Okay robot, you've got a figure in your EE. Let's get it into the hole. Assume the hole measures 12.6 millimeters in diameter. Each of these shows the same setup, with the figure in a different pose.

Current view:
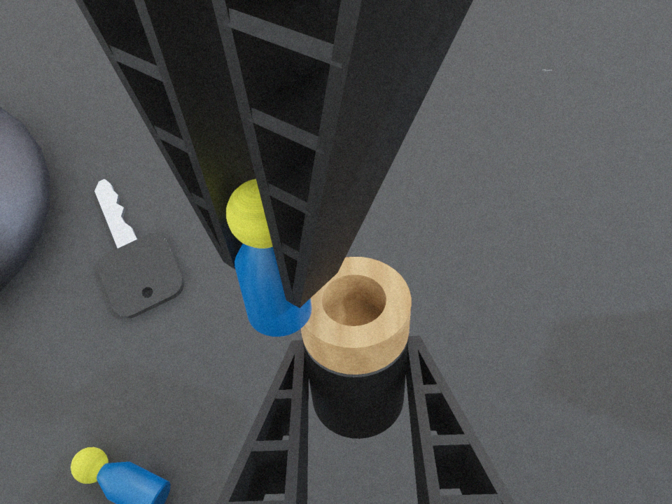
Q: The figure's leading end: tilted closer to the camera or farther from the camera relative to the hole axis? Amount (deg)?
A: 0 degrees
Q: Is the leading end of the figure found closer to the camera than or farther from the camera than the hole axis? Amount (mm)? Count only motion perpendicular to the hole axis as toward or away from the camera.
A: Closer, 2 mm
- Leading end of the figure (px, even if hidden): (279, 311)
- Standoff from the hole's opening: 2 mm

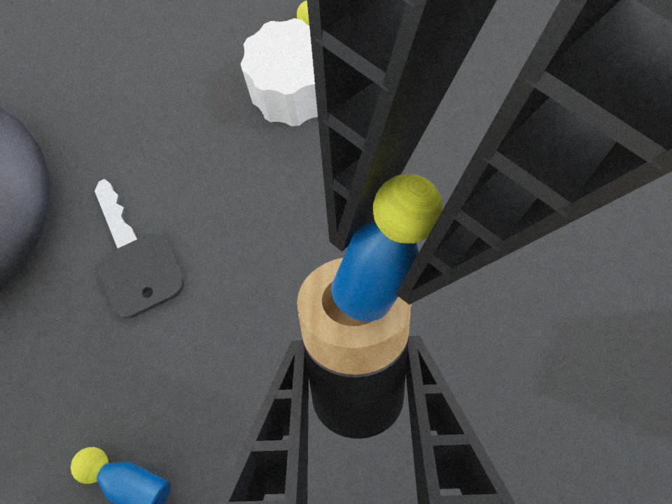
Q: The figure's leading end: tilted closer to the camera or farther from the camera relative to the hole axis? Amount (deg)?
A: Farther, 5 degrees
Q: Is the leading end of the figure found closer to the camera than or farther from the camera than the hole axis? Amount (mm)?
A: Closer, 1 mm
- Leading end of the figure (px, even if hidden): (361, 294)
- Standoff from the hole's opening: 2 mm

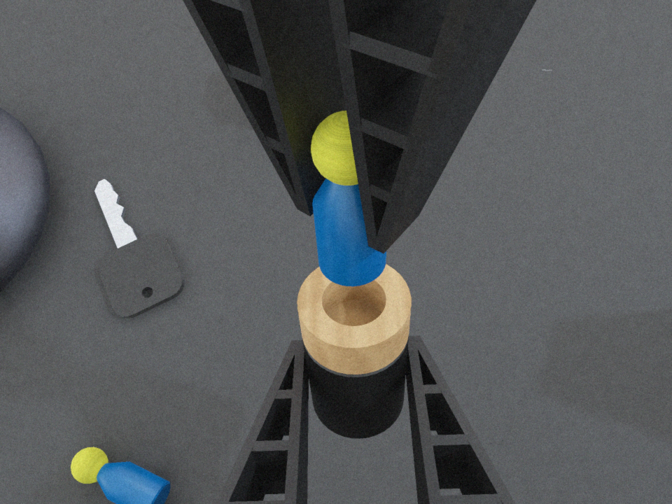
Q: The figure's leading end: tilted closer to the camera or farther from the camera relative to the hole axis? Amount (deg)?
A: 0 degrees
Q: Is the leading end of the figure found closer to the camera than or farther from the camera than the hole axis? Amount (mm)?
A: 0 mm
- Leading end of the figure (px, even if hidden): (352, 261)
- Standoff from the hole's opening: 11 mm
